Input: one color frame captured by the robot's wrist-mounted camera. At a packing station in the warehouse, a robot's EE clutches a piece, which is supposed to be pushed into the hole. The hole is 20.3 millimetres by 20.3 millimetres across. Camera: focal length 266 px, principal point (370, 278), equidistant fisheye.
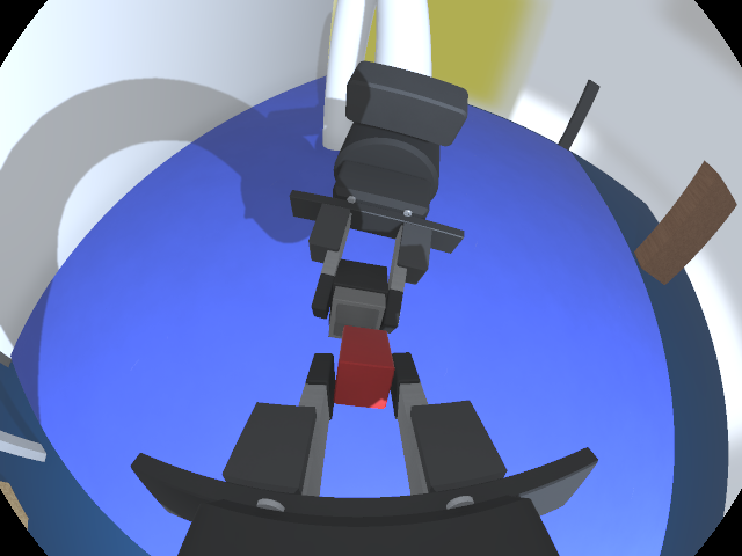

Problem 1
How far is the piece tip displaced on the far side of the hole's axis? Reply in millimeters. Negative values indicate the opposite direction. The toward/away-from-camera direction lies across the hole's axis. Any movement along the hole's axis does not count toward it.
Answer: 5.3
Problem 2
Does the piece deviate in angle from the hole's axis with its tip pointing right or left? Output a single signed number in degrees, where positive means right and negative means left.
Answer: -2
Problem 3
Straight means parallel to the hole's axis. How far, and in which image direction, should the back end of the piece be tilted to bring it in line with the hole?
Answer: 2° to the left
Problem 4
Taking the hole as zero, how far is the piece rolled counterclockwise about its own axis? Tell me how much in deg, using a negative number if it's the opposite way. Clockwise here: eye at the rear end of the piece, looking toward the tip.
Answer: 1
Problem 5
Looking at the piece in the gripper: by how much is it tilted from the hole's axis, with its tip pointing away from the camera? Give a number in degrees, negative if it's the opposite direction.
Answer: 17
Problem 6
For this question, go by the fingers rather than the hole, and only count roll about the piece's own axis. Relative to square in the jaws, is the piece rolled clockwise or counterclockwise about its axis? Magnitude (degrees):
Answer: Clockwise, 9 degrees
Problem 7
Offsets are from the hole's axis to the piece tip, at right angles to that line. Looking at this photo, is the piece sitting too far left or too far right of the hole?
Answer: It's sitting too far right.
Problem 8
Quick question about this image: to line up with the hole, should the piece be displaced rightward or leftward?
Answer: It should be displaced leftward.
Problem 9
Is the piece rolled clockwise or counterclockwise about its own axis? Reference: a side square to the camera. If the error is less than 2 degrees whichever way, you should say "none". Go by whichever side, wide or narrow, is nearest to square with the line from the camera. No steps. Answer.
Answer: Clockwise
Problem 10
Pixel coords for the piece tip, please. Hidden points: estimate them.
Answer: (362, 346)
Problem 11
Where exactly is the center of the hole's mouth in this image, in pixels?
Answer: (355, 323)
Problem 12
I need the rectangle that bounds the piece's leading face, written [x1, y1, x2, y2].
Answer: [340, 325, 386, 366]
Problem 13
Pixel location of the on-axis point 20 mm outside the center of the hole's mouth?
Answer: (352, 352)
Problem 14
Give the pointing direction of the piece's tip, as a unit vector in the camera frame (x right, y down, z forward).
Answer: [-0.03, -0.23, 0.97]
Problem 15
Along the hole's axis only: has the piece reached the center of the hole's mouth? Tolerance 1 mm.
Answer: No
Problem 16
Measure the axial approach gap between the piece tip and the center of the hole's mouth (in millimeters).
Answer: 10.5 mm
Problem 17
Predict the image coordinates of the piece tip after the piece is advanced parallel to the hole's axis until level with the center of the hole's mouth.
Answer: (363, 332)
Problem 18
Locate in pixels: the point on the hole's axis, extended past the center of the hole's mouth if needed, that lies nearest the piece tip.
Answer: (353, 338)
